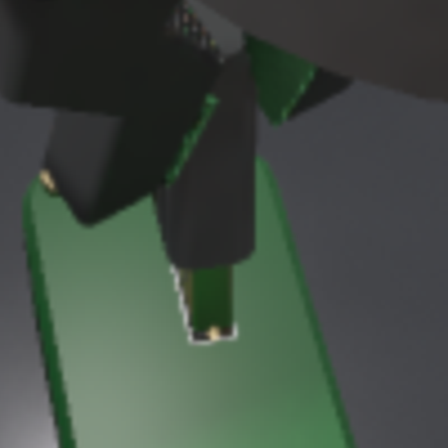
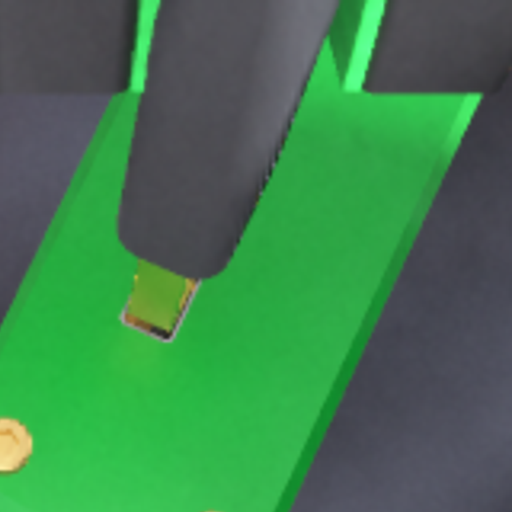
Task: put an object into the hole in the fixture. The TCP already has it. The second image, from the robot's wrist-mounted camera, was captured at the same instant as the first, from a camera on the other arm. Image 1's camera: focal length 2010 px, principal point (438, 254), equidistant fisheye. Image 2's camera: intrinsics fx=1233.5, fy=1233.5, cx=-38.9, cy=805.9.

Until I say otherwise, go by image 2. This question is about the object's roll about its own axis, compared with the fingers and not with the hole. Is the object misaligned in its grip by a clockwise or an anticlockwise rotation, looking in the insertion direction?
Clockwise
